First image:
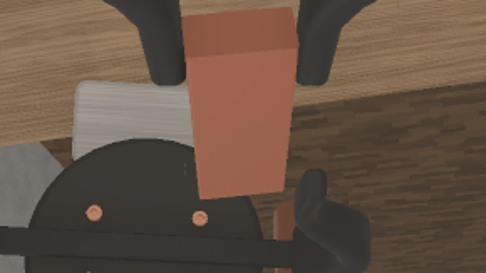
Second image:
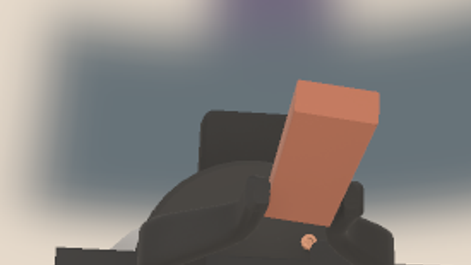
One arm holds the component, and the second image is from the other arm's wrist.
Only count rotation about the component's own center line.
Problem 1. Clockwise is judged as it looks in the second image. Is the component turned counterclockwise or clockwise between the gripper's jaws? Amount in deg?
clockwise, 7°
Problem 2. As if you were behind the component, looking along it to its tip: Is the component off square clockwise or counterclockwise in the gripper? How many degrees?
counterclockwise, 7°
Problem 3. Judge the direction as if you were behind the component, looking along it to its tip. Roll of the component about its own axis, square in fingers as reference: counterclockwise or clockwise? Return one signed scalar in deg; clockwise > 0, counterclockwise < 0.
-7
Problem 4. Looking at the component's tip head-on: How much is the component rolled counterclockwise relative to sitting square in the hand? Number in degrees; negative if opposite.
-7
